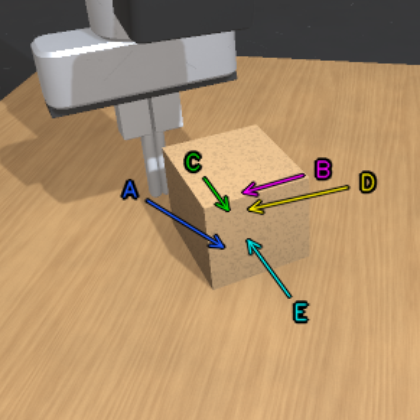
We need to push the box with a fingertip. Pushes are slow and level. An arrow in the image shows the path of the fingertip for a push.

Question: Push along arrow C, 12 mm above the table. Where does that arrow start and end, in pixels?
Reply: From [204, 178] to [227, 209]

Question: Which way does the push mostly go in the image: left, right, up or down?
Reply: down

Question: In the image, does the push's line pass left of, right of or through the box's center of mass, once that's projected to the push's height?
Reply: Through it

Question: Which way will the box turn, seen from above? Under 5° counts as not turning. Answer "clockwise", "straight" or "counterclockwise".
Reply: straight
